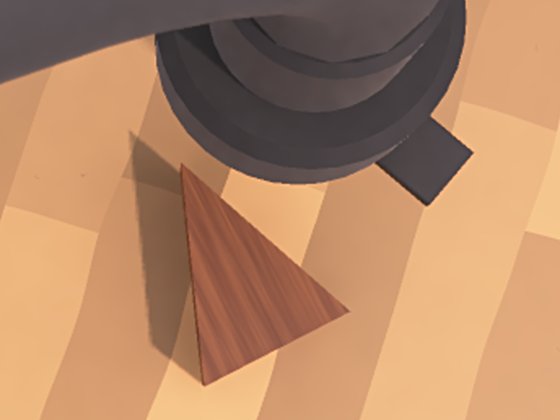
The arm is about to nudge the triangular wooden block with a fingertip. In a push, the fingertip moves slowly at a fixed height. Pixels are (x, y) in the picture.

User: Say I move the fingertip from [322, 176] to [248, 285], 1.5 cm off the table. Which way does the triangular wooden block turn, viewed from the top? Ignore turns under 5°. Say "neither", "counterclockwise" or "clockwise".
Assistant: neither
